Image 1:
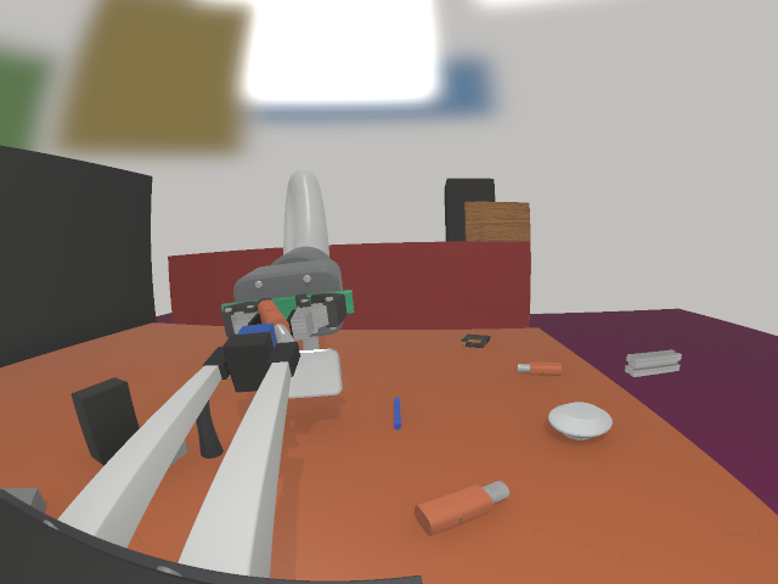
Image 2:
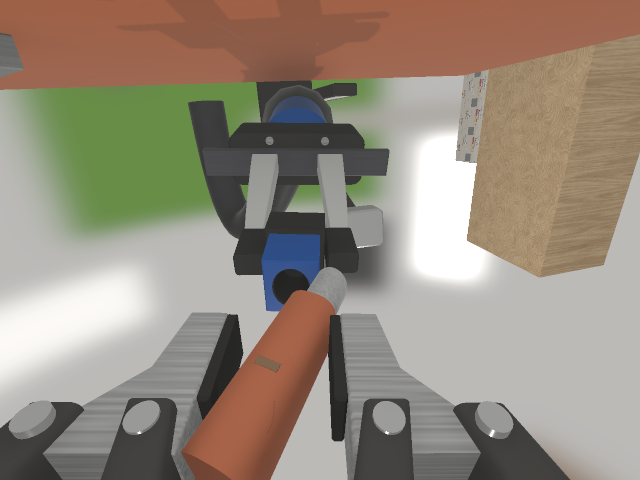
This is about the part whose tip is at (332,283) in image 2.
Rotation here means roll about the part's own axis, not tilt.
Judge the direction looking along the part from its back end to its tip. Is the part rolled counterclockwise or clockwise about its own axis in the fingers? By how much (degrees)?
Counterclockwise, 1 degree
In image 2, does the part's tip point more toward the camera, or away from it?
Away
